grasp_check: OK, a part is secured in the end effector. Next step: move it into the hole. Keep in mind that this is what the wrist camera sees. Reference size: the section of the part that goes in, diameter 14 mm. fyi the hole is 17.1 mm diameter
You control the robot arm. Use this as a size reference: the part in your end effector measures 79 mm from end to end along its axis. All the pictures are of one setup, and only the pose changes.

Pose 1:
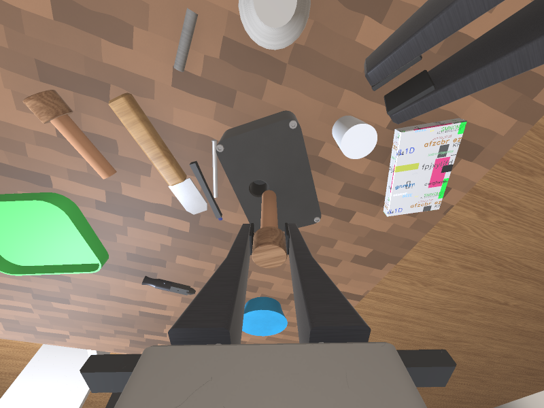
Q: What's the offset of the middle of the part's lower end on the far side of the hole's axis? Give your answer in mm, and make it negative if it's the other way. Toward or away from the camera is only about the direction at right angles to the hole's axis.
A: +8

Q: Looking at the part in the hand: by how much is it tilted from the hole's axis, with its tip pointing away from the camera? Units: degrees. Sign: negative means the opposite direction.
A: 0

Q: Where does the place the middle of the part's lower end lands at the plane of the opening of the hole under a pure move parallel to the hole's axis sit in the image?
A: (269, 196)

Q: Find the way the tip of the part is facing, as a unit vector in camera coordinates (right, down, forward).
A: [-0.01, -0.56, 0.83]

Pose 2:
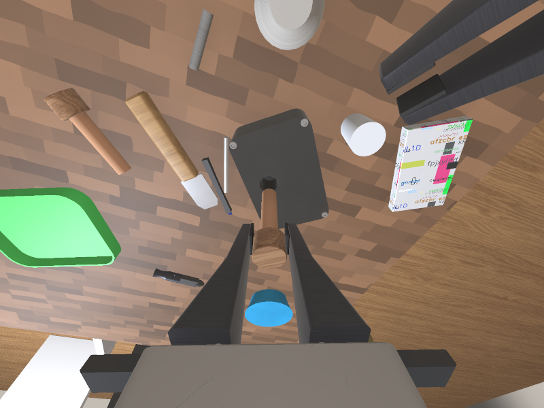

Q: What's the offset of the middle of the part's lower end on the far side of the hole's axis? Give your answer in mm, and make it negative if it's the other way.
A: +6

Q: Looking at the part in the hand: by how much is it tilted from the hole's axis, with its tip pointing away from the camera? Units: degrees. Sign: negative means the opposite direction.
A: -1

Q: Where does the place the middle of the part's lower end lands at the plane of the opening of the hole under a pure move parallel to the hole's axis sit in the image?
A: (269, 189)

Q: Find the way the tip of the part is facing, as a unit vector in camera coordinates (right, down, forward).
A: [-0.01, -0.59, 0.81]

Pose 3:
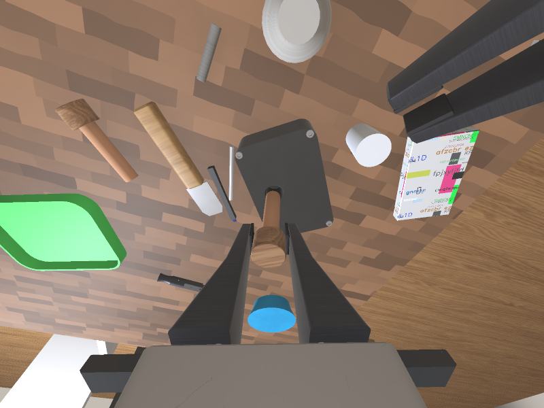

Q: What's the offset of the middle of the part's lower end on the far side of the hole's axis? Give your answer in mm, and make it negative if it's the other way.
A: +1

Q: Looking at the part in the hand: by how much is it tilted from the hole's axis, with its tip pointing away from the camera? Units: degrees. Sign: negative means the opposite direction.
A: +2

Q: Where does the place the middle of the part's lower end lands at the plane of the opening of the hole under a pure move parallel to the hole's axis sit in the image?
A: (273, 194)

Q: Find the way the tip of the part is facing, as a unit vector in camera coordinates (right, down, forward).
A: [0.04, -0.54, 0.84]

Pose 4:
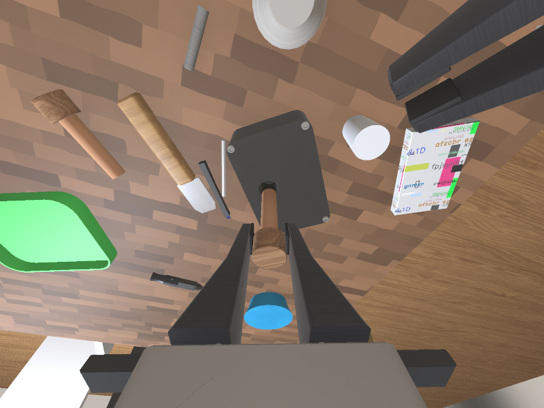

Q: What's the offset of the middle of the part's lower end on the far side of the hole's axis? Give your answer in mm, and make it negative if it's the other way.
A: +6

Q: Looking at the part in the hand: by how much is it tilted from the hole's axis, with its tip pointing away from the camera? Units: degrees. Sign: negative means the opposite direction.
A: 0

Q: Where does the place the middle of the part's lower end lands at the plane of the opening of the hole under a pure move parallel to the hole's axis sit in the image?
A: (269, 194)

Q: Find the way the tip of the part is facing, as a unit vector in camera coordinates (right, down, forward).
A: [-0.01, -0.59, 0.81]

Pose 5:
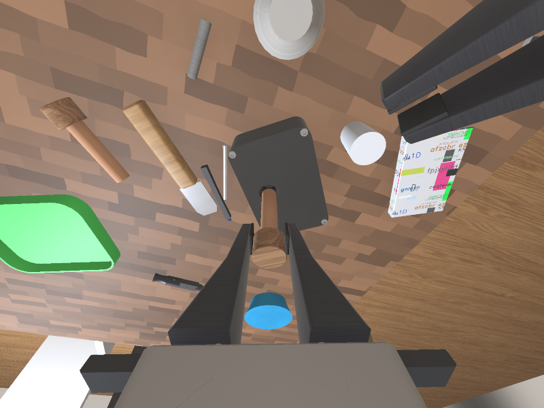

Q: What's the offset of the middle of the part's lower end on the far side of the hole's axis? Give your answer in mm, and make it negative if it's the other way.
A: 0

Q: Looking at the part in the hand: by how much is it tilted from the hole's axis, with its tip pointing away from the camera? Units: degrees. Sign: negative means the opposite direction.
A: 0

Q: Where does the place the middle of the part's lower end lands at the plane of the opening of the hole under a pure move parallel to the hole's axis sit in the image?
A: (269, 192)

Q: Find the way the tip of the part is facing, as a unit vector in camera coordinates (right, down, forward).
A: [-0.01, -0.59, 0.81]

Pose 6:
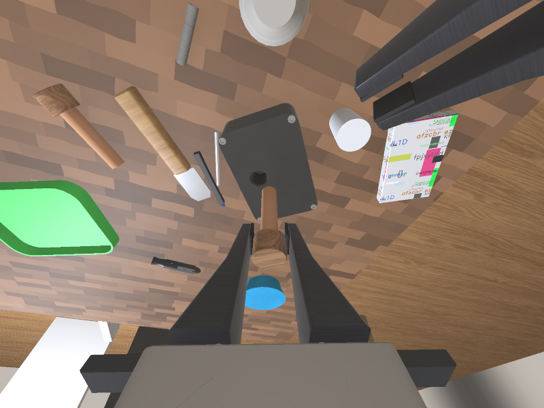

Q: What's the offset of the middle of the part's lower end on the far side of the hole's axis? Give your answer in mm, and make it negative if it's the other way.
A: +3

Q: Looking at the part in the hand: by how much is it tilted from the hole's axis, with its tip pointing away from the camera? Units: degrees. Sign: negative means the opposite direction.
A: 0

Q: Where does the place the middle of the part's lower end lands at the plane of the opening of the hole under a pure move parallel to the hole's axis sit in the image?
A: (269, 181)

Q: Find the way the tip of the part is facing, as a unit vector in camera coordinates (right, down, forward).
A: [-0.01, -0.63, 0.77]
